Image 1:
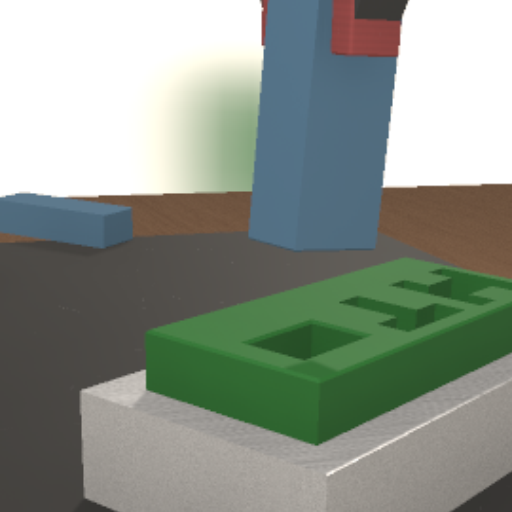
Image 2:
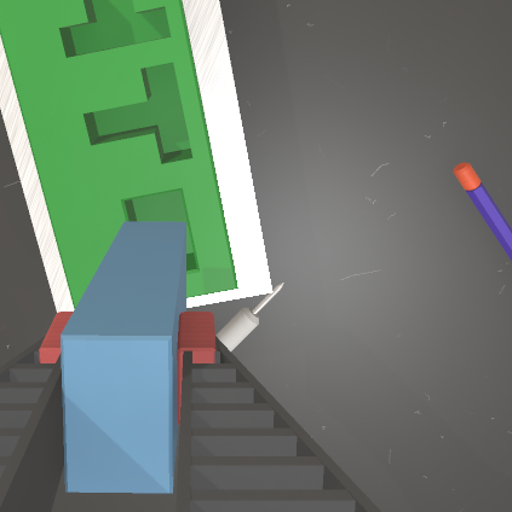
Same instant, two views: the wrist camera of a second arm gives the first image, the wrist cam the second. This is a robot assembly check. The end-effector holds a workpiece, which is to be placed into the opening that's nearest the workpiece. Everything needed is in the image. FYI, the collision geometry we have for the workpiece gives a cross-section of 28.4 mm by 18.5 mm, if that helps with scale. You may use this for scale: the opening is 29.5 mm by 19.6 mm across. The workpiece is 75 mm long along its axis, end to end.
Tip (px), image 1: (312, 244)
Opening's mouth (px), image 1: (308, 338)
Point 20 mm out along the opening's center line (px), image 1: (311, 266)
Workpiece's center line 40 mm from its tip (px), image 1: (328, 86)
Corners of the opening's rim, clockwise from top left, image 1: (245, 342), (312, 320), (368, 334), (303, 358)
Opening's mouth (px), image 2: (161, 236)
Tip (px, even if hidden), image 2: (155, 267)
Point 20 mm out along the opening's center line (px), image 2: (157, 260)
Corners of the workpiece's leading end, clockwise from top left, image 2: (126, 223), (184, 223), (184, 310), (127, 310)
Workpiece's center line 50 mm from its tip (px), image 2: (135, 346)
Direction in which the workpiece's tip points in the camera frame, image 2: [0.01, -0.13, 0.99]
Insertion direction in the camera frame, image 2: [0.00, -0.22, 0.98]
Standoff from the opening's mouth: 25.6 mm
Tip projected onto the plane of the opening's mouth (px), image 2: (160, 235)
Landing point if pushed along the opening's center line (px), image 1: (308, 338)
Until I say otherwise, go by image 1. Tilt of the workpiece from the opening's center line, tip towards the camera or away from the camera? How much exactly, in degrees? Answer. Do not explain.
Towards, 4 deg
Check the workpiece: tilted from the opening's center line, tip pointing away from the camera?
No
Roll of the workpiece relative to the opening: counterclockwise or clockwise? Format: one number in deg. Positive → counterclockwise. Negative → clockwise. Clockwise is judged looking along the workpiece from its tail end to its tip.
-11
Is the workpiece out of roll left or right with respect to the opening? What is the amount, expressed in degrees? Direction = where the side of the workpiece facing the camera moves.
Left, 11 deg
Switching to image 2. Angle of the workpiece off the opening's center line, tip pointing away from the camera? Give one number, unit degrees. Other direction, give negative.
5
